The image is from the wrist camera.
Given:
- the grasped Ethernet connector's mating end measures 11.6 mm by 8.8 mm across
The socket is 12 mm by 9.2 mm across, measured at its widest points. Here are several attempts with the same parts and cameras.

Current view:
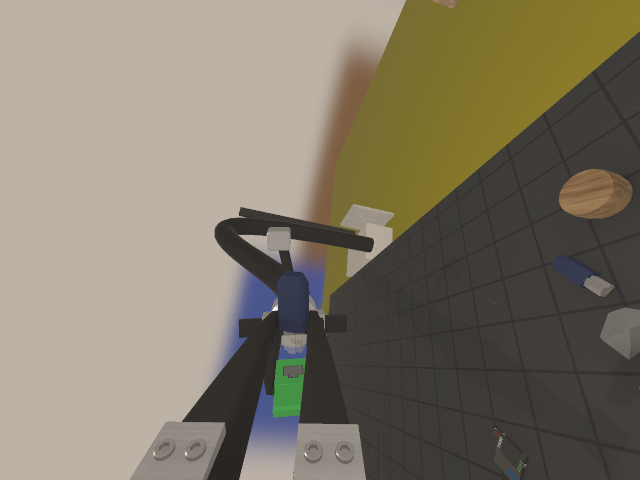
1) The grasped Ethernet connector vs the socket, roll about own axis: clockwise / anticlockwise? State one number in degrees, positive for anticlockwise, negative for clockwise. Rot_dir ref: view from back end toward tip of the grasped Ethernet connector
-21
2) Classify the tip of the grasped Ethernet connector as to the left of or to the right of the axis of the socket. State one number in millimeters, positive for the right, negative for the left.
1.2

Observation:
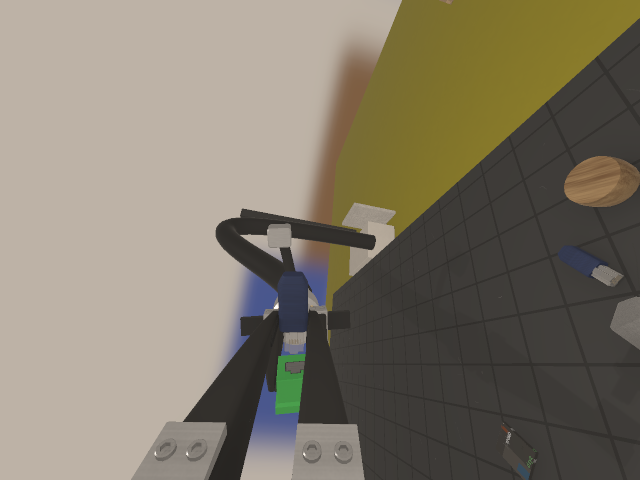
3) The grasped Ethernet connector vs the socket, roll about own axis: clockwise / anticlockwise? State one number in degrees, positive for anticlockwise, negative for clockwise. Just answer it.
-4
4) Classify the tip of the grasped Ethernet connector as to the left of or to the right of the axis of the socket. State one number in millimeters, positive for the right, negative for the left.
-0.1

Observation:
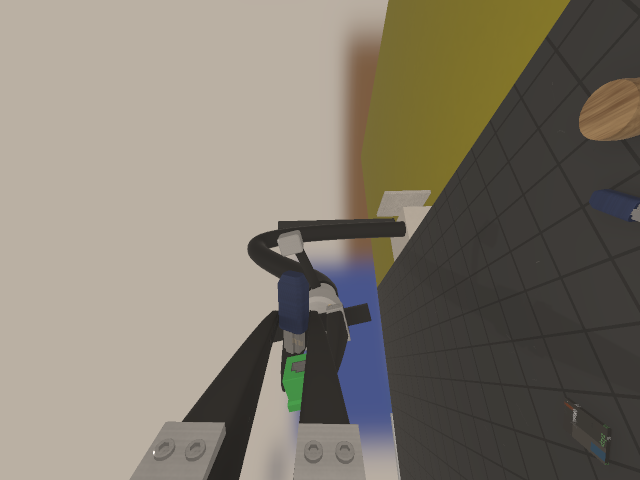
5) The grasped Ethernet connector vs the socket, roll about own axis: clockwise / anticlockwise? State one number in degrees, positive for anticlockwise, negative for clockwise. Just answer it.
-28

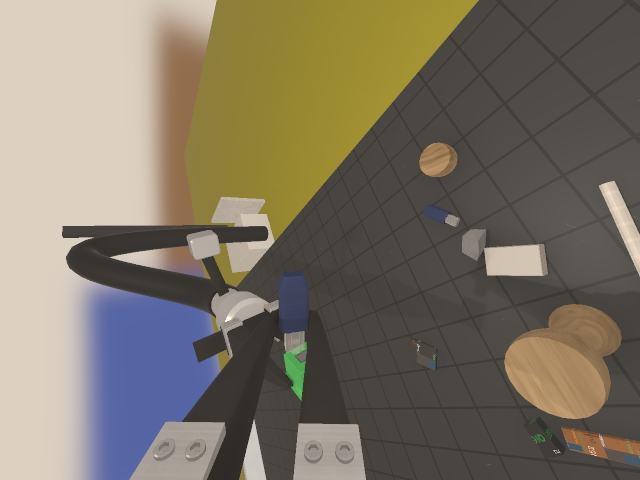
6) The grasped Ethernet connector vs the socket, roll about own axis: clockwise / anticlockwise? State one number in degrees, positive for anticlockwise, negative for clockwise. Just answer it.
-21
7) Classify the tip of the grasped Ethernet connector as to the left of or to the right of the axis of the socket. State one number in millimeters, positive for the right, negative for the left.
-6.7

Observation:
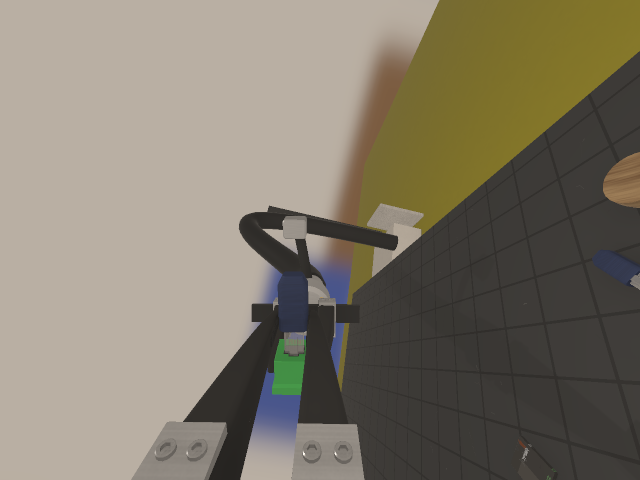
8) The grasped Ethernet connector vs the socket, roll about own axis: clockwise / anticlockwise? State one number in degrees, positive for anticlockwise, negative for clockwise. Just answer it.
0
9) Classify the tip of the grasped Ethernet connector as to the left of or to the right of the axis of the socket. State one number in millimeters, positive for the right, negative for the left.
0.0

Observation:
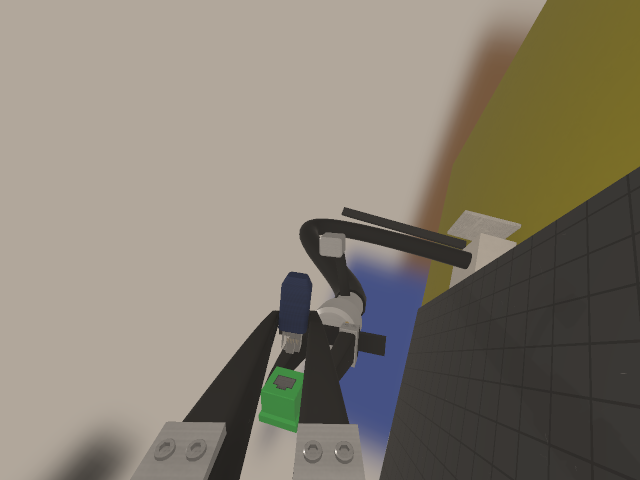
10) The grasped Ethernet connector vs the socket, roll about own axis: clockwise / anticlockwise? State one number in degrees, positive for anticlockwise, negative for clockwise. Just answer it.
11
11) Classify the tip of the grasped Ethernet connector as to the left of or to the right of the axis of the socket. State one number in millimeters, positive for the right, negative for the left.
4.6

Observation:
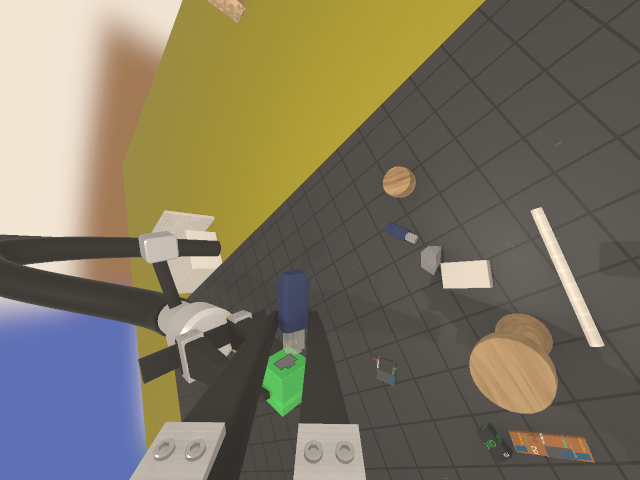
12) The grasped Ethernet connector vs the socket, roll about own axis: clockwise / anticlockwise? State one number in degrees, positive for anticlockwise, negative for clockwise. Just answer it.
-15
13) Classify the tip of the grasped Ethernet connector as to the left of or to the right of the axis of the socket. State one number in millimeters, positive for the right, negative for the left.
5.2

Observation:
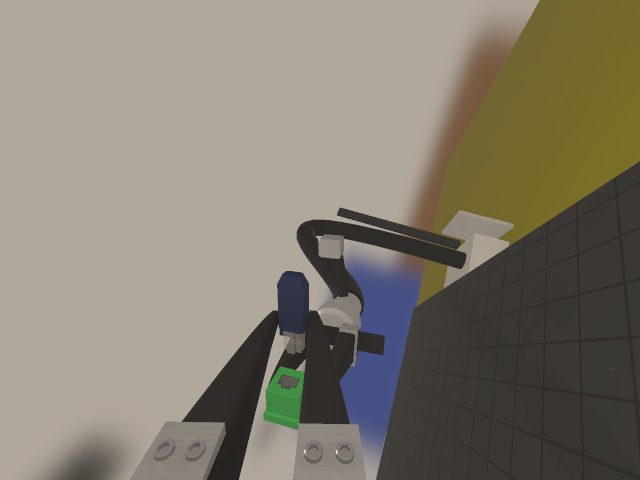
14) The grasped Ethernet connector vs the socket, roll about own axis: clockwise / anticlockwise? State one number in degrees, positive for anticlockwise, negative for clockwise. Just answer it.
-2
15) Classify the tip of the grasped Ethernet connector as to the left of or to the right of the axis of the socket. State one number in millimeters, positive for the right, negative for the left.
4.1
